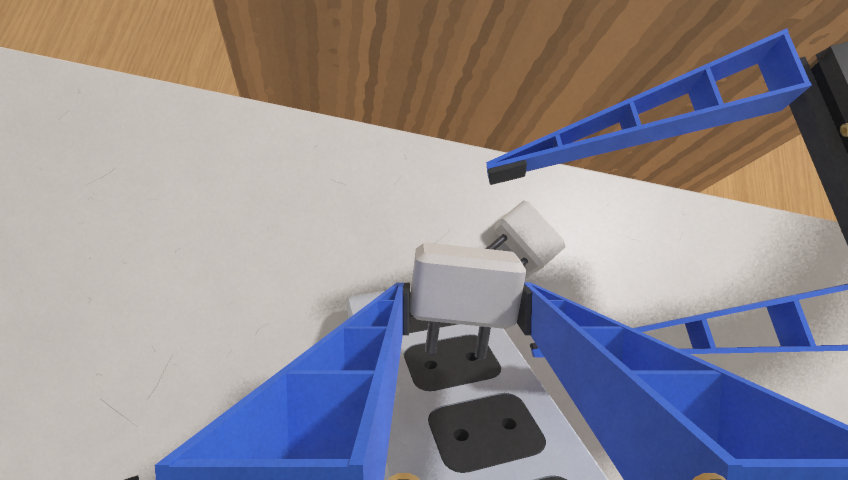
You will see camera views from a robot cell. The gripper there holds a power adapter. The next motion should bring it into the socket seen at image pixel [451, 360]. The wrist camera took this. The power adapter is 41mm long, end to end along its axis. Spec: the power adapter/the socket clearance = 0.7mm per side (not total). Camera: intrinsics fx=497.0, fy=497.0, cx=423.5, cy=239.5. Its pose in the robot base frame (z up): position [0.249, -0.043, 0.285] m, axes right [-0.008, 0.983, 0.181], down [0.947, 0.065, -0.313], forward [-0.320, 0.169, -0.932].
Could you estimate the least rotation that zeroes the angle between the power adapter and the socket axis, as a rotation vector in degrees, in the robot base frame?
[5, 9, 7]
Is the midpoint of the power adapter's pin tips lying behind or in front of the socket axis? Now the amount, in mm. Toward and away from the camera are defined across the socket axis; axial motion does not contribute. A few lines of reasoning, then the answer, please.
Leading end at [455, 354], socket at [451, 360]
Gap along the axis ≈ 23.2 mm
Pushed straight in, it lands at [454, 400]
Its miss has a component of 39.9 px toward the viewer
Scale that way ≈ 1.66 px/mm
Offset = 39.9 / 1.66 = 24.0 mm
Final answer: 24.0 mm in front
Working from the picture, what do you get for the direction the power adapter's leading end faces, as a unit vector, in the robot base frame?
[0.82, 0.00, -0.58]
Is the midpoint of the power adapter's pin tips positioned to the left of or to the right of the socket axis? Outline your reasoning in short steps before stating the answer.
Leading end at [455, 354], socket at [451, 360]
Gap along the axis ≈ 23.2 mm
Pushed straight in, it lands at [454, 400]
Its miss has a component of 3.7 px to the right
Scale that way ≈ 2.38 px/mm
Offset = 3.7 / 2.38 = 1.6 mm
Final answer: Right
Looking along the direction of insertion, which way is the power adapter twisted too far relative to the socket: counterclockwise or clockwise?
clockwise
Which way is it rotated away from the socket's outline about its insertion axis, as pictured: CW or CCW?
CW
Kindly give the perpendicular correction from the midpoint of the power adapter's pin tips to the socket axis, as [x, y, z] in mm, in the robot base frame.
[-17.1, 2.9, -16.7]
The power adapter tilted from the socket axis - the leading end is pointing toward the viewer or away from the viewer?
Toward
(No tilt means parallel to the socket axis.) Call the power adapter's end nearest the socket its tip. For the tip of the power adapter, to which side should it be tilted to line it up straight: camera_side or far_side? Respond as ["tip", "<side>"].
["tip", "far_side"]
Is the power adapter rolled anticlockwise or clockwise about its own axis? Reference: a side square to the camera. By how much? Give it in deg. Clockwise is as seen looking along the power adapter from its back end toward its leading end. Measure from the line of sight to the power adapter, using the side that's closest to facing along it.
8° anticlockwise
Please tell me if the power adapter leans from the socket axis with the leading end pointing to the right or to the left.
Left
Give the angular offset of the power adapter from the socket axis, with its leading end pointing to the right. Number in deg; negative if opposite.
-7
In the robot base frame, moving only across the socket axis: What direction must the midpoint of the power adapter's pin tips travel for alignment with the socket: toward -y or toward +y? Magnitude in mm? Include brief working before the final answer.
Move to the right ≈ -1.6 mm, along [0.02, 0.97, 0.23]
Move away from the viewer ≈ 24.0 mm, along [-0.71, 0.18, -0.68]
y: -1.6 × 0.97 + 24.0 × 0.18 = 2.8 mm
Final answer: 2.8 mm +y
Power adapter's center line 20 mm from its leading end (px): [462, 306]
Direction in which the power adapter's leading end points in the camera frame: [-0.12, 0.95, 0.28]
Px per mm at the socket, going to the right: 2.3
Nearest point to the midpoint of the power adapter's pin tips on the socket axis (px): [451, 317]
